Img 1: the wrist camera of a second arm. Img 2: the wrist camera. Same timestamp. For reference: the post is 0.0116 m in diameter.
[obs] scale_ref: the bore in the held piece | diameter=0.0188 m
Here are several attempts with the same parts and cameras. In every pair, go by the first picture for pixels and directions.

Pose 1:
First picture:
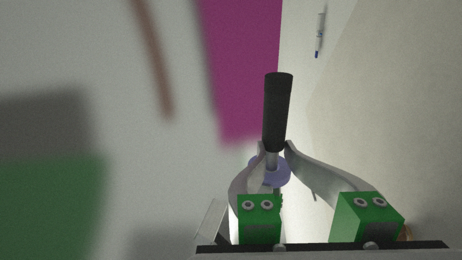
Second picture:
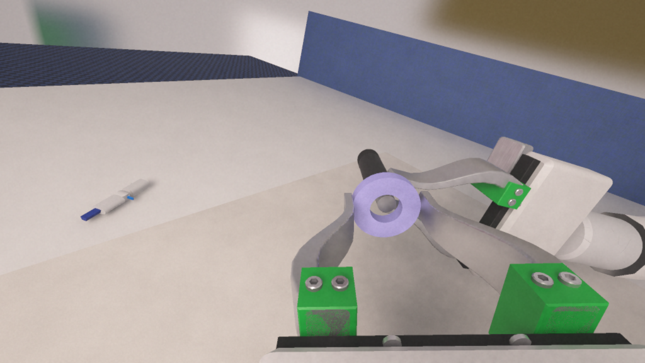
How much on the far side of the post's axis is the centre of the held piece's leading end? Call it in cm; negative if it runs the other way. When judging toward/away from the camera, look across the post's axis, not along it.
0.25

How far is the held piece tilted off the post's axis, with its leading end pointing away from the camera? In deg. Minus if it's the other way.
0

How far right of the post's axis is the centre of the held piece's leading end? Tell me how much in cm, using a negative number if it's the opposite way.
-0.16

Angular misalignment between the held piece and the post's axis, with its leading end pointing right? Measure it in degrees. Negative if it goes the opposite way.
0
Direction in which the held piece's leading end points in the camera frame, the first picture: [-0.03, -0.87, -0.49]

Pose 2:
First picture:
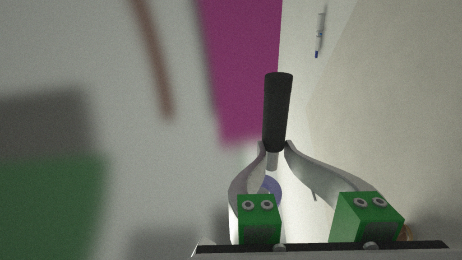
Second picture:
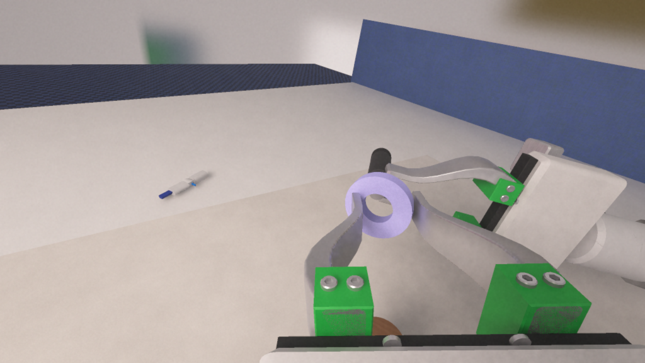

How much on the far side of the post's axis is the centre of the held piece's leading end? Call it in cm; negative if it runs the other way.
-0.25

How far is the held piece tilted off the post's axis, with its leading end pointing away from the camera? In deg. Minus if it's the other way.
-13

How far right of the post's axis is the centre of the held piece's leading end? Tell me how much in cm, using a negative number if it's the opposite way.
-0.73
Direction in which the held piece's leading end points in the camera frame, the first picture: [-0.07, -0.74, -0.67]

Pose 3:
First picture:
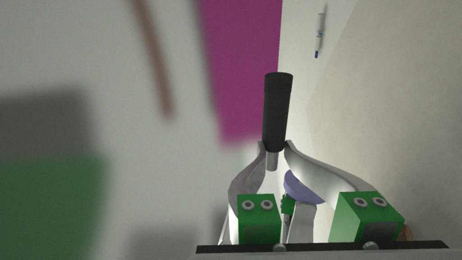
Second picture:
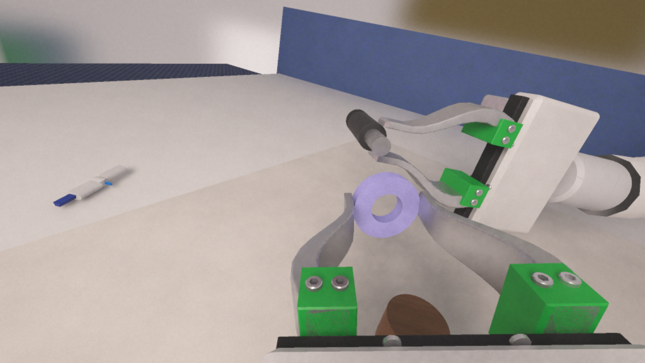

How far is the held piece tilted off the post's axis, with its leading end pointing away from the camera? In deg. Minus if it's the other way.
4

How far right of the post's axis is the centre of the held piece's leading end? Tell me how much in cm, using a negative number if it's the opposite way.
3.27

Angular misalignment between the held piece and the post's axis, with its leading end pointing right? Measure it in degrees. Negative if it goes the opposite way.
1
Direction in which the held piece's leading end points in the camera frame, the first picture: [0.00, -0.90, -0.43]
